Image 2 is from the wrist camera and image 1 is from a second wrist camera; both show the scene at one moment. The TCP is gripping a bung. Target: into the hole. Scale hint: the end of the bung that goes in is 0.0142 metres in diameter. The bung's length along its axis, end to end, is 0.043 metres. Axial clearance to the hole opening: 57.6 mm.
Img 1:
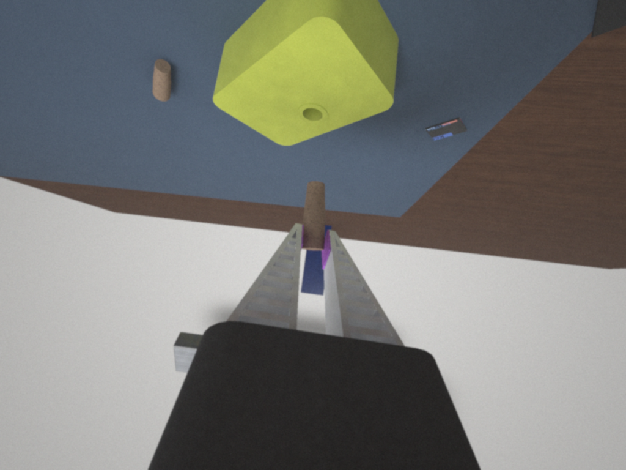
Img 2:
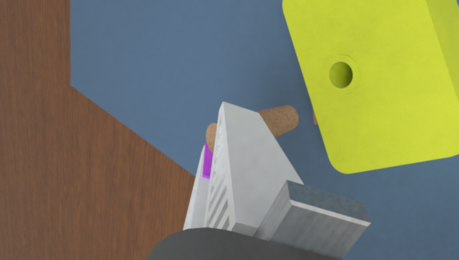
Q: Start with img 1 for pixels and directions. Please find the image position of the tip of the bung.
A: (316, 184)
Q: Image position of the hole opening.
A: (312, 114)
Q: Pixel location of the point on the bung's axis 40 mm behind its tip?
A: (312, 244)
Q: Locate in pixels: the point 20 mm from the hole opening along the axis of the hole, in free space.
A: (309, 139)
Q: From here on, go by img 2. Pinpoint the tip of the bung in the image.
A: (288, 117)
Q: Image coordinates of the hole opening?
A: (340, 75)
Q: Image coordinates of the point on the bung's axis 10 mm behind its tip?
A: (274, 122)
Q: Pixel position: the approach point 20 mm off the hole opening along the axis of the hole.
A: (320, 78)
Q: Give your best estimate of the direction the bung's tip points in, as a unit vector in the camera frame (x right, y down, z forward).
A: [0.73, -0.24, 0.64]
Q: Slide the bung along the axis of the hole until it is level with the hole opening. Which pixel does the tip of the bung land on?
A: (351, 99)
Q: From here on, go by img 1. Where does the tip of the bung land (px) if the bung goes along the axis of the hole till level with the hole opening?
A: (326, 106)
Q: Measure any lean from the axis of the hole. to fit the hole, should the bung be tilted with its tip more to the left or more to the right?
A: right
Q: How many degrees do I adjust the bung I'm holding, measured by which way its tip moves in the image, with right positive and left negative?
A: 4°
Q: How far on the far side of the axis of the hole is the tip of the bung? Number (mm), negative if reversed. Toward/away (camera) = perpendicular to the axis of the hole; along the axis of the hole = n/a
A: -12.0
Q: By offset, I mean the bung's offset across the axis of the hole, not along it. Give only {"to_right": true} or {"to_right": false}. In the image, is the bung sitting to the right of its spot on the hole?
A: {"to_right": true}
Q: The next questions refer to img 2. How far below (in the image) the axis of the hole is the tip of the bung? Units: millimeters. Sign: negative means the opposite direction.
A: 14.7
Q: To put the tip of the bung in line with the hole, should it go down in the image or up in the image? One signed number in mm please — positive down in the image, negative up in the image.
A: -14.7
